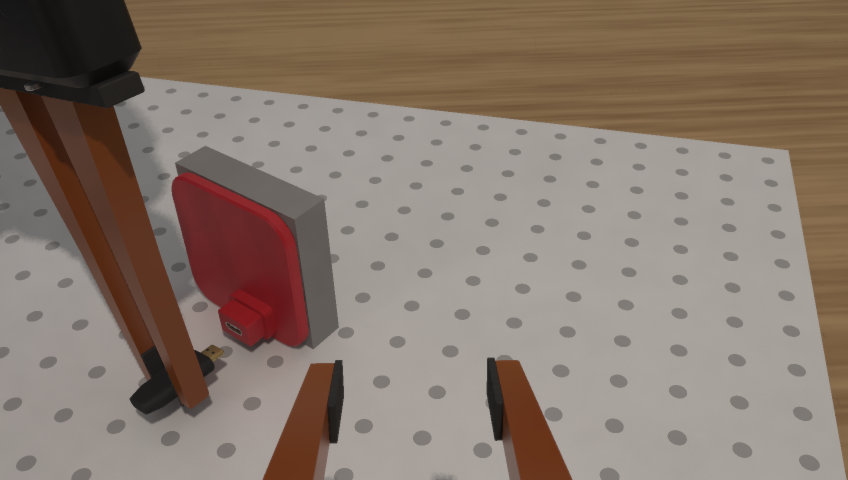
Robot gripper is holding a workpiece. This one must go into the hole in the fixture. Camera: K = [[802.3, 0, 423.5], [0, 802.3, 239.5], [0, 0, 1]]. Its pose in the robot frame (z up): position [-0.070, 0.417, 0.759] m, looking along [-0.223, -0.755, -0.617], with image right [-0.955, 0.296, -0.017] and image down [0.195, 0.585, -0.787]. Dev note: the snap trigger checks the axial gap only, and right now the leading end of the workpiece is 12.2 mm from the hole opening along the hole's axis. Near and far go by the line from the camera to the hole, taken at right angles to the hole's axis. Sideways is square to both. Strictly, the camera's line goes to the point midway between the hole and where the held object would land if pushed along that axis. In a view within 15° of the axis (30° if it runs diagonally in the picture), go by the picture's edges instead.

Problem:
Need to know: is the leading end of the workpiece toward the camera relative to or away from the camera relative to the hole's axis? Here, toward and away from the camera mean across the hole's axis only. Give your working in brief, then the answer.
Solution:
Leading end at (218, 348), hole at (233, 328)
Gap along the axis ≈ 12.2 mm
Pushed straight in, it lands at (241, 331)
Its miss has a component of 4.2 px toward the camera
Scale that way ≈ 1.07 px/mm
Offset = 4.2 / 1.07 = 3.9 mm
Final answer: toward
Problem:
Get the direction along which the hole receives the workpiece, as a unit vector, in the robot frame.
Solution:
[-0.81, -0.59, 0.00]
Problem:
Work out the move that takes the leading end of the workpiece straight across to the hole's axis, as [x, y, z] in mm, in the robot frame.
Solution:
[2.7, -3.6, -1.3]
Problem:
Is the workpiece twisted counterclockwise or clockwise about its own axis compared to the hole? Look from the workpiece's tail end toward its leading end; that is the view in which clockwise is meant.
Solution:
counterclockwise
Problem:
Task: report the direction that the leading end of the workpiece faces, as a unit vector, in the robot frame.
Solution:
[-0.84, -0.55, 0.00]
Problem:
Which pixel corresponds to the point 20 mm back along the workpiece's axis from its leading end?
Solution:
(176, 379)
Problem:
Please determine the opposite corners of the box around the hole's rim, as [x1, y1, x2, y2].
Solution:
[226, 323, 241, 334]
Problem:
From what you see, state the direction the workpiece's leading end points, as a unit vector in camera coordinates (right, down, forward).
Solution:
[0.64, -0.48, 0.60]
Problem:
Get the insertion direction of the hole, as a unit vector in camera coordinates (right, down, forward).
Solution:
[0.60, -0.50, 0.63]
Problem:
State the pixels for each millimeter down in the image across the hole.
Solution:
2.5
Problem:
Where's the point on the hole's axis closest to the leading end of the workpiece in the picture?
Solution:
(210, 346)
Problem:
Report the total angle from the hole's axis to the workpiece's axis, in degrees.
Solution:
3 deg
